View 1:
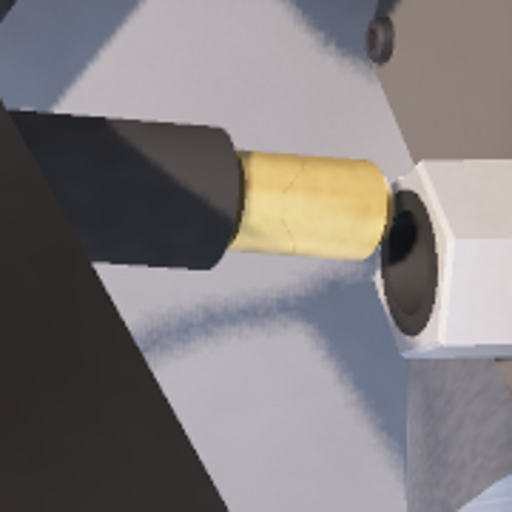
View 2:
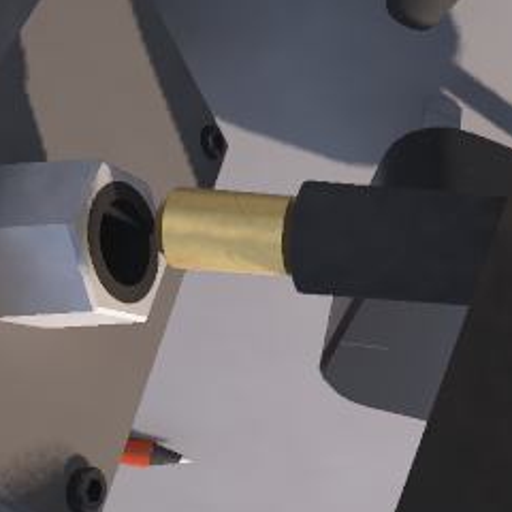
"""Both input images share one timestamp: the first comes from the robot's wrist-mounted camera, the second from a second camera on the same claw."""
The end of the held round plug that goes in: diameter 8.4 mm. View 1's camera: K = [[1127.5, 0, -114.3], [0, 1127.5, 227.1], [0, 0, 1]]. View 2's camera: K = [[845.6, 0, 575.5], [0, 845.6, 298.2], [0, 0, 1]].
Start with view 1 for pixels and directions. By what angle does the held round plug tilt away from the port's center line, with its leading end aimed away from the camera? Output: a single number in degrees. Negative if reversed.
+9
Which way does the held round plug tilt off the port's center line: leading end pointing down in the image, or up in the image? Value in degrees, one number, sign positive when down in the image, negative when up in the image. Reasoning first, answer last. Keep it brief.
Leading end at (375, 211)
20 mm back along its center line: (138, 193)
If it were straight, that would be at (129, 217)
The difference has a component of 23.3 px up in the image
At about 12.11 px/mm, that's 23.3 / 12.11 = 1.9 mm
Its tail end leans asin(1.9 / 20) = 5° that way, so its leading end points down in the image
Answer: +5
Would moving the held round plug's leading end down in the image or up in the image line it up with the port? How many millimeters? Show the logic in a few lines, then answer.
Leading end at (375, 211), port at (407, 262)
Gap along the axis ≈ 2.0 mm
Pushed straight in, it lands at (400, 210)
Its miss has a component of 51.8 px up in the image
Scale that way ≈ 12.22 px/mm
Offset = 51.8 / 12.22 = 4.2 mm
Answer: 4.2 mm down
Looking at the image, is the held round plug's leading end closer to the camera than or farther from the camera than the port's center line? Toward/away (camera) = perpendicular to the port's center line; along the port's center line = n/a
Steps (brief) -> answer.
View 1: leading end at (375, 211), port at (407, 262)
View 2: leading end at (166, 226), port at (125, 242)
Let g be the gap along the axis, d the offset away from view 1's camera, and s the offset downward in view 1
s ≈ -4.2 mm
In view 1 it looks 2.3 mm out along the axis: 0.94 g + 0.35 d + 0.01 s = 2.3
In view 2 it looks -1.4 mm across the axis (down is positive): -1.0 d + 0.06 s = -1.4
Solving: g = 2.1 mm, d = 1.1 mm
Answer: farther
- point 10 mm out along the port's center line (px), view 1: (281, 265)
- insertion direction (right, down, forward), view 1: [1.00, -0.03, -0.08]
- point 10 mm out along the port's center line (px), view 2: (225, 235)
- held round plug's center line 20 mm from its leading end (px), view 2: (363, 241)
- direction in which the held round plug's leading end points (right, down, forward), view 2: [-0.99, -0.07, -0.08]
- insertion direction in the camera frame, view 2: [-1.00, 0.06, 0.04]
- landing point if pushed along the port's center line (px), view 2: (147, 227)
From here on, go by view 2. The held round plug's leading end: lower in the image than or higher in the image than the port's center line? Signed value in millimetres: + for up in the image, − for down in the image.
+1.4
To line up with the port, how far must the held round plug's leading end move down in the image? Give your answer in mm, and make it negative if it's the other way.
+1.4
